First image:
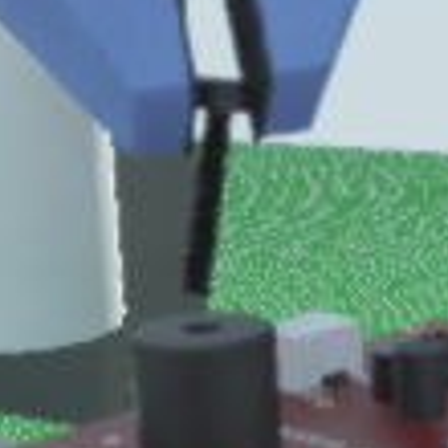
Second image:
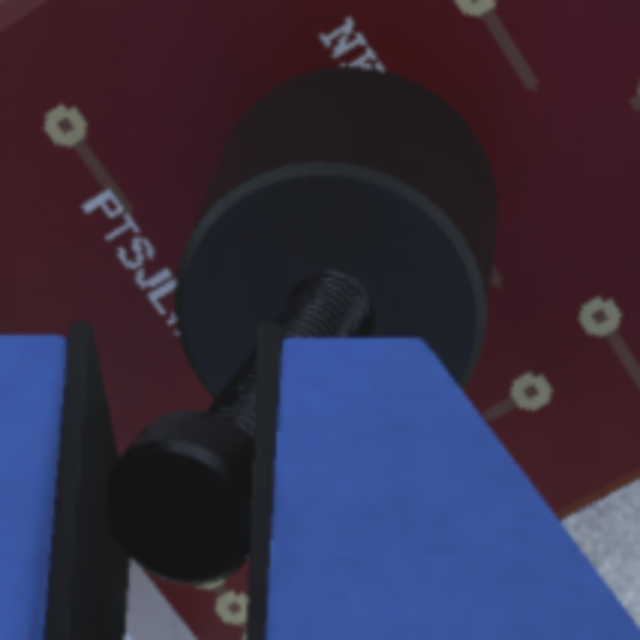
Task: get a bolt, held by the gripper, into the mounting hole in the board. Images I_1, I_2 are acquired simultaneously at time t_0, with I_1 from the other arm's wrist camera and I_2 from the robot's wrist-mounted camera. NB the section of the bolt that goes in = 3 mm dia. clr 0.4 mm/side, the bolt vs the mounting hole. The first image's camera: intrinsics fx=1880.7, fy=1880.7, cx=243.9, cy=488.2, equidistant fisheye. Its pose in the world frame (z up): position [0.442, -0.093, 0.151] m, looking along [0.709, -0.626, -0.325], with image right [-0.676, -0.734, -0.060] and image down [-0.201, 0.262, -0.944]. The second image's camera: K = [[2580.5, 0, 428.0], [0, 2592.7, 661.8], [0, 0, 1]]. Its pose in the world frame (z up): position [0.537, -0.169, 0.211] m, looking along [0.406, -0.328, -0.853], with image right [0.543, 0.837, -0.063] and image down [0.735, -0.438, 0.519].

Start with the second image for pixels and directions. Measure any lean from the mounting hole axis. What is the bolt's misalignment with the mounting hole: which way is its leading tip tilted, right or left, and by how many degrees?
Right, 11 degrees

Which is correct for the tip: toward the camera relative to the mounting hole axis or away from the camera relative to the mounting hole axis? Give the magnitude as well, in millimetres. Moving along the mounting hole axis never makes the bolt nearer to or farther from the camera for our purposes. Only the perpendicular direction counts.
Toward, 2.5 mm

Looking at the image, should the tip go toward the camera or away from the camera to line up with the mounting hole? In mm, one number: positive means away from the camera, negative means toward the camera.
2.5

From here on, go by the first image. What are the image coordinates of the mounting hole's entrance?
(202, 328)

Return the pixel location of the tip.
(195, 292)

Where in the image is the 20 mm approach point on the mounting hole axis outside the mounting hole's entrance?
(187, 111)

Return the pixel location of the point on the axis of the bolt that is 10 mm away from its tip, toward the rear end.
(209, 183)

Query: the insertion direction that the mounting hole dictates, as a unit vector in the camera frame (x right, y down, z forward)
[0.06, 0.94, 0.33]

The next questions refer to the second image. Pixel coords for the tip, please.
(336, 301)

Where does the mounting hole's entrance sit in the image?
(329, 316)

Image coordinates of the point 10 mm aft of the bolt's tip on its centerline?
(260, 403)

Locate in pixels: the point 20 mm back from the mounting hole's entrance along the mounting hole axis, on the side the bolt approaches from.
(276, 540)

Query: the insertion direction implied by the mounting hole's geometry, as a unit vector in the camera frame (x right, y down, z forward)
[0.06, -0.52, 0.85]

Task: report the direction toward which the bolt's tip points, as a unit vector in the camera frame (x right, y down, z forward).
[0.26, -0.50, 0.83]

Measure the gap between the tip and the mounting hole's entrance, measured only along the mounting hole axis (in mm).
3.9 mm

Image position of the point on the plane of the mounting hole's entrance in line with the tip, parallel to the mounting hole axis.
(344, 264)

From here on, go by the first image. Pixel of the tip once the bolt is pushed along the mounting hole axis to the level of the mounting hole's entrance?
(198, 334)
